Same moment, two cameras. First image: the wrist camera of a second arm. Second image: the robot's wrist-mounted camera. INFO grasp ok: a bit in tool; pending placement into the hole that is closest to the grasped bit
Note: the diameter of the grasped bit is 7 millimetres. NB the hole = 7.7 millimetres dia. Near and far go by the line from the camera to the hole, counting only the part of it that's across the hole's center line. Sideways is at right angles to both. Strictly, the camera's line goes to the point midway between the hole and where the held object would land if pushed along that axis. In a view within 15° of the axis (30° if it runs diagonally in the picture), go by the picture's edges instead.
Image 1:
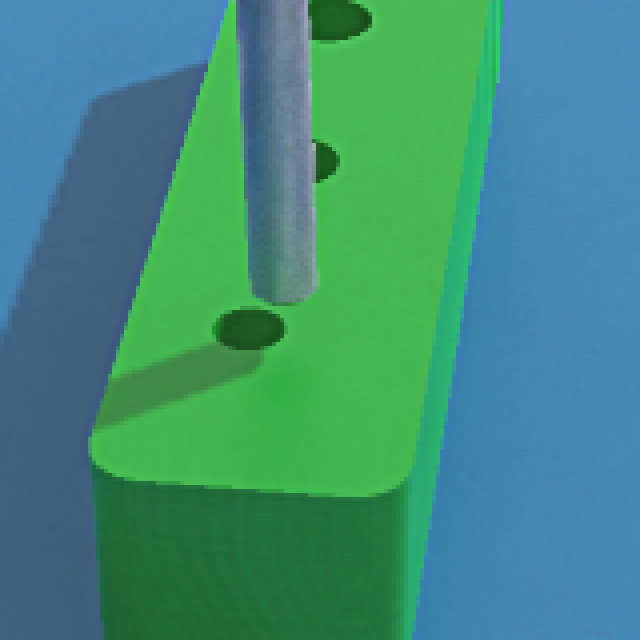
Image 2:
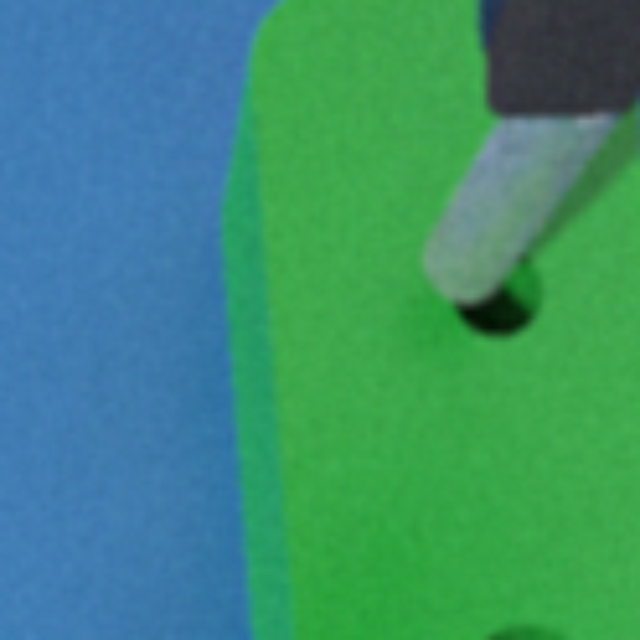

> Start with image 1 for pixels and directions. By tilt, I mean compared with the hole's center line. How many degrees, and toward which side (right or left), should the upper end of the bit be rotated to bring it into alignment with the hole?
2° to the right
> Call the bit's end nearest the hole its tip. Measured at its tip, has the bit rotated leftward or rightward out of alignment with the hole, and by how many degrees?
Rightward, 2°
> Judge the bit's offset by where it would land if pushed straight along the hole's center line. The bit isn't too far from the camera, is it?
No, it isn't.
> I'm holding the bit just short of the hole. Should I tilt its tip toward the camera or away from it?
Away from the camera.
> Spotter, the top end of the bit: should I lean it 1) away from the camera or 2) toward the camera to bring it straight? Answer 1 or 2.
2
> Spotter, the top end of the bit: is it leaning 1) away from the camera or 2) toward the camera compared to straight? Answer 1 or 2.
1
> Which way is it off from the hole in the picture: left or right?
Right
